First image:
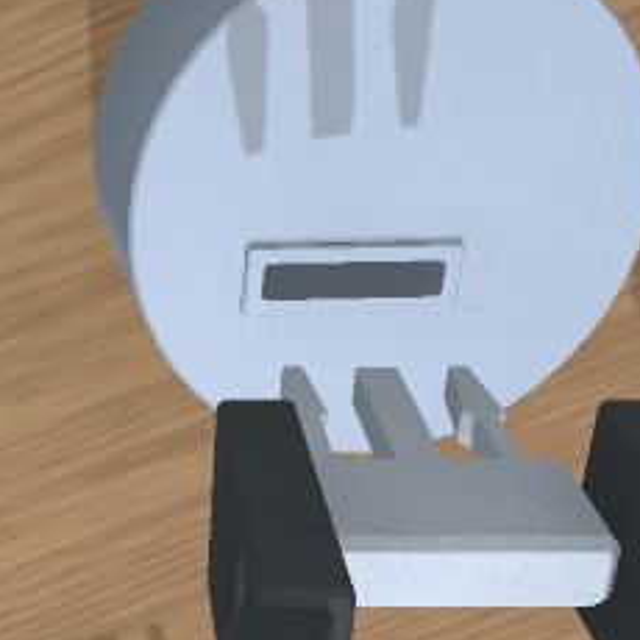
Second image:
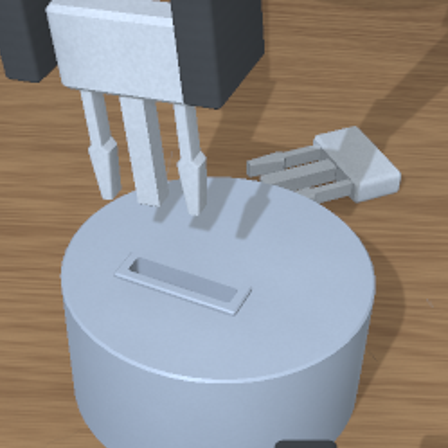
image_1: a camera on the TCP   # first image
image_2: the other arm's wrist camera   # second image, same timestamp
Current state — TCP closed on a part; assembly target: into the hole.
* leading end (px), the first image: (373, 383)

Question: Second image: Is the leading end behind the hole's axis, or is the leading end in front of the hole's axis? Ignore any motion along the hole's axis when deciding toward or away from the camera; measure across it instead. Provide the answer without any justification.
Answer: in front

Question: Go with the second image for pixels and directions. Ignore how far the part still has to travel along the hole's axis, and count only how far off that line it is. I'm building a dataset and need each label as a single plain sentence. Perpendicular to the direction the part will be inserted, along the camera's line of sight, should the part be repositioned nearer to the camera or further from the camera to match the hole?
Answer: It should be repositioned further from the camera.

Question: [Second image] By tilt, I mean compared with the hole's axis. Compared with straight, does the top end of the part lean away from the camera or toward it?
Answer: away

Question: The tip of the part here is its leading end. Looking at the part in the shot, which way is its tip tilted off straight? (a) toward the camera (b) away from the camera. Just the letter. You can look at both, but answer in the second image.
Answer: a

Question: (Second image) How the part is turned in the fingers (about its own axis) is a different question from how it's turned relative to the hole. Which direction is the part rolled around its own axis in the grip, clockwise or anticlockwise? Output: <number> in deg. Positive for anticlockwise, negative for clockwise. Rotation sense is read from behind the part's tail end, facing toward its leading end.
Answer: 0
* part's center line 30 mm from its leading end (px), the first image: (438, 525)

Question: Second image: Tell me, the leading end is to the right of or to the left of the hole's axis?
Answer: left

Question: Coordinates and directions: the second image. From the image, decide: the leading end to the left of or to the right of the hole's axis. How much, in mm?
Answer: left, 5 mm

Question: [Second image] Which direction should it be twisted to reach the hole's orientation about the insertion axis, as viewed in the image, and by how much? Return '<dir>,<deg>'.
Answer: clockwise,2

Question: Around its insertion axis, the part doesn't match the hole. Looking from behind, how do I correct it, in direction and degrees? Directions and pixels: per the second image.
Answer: Clockwise by 2°
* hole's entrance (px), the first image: (354, 280)
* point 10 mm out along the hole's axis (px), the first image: (380, 311)
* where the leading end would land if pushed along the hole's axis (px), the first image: (319, 310)
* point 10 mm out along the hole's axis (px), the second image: (182, 242)
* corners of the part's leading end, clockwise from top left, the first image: (282, 365), (469, 365), (463, 400), (279, 400)
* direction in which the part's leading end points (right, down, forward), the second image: [0.06, 0.68, 0.73]
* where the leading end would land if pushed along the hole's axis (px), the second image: (156, 284)
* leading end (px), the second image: (154, 200)
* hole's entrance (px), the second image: (182, 279)
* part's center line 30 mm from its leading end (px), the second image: (129, 53)
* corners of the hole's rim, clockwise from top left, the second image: (138, 256), (238, 289), (229, 303), (127, 269)

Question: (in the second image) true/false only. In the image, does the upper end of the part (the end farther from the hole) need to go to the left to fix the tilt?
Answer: false

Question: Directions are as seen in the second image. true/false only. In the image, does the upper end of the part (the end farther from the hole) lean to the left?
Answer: true

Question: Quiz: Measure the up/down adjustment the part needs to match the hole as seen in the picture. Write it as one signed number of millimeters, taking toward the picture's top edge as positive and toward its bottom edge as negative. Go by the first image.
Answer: +4 mm

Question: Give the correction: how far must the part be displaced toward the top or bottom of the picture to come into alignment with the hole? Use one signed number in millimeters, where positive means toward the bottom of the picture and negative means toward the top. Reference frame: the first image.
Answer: -4 mm
